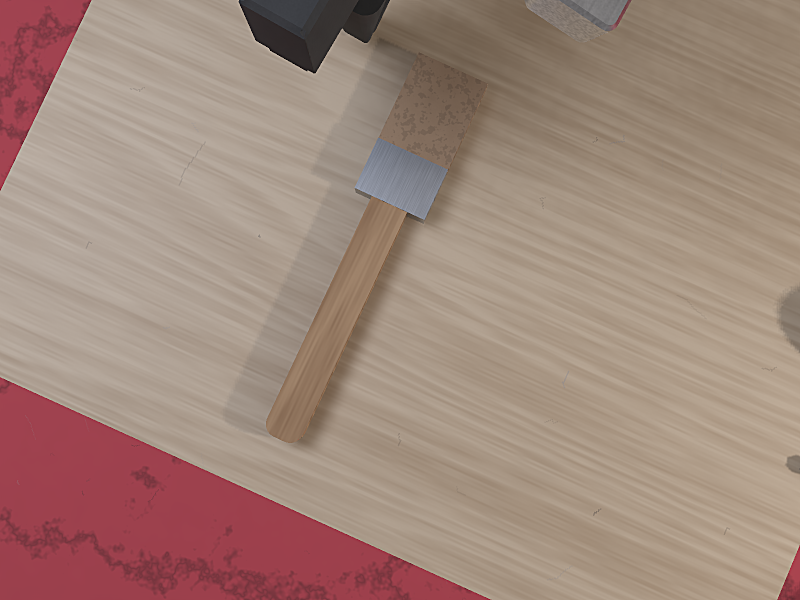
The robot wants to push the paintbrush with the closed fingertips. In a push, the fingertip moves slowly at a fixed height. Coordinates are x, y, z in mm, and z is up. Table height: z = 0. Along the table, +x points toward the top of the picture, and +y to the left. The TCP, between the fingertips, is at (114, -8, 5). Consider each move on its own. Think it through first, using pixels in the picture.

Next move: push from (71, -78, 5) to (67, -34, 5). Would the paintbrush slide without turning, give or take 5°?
Center of mass: (381, 223)
Path: (508, 116) to (415, 125)
Looking along the push, its line passes 46 mm right of the center of mass.
Pushing on the right turns it counterclockwise.
Answer: No

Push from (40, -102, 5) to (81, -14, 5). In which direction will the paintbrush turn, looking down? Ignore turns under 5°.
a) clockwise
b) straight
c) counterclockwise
Center of mass: (381, 223)
Path: (558, 182) to (372, 97)
Looking along the push, its line passes 53 mm right of the center of mass.
Pushing on the right turns it counterclockwise.
Answer: c

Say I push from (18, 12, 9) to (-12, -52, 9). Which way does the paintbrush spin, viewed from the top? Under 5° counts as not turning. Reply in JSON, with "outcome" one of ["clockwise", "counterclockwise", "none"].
Center of mass: (381, 223)
Path: (316, 228) to (454, 292)
Looking along the push, its line passes 15 mm right of the center of mass.
Pushing on the right turns it counterclockwise.
Answer: {"outcome": "counterclockwise"}
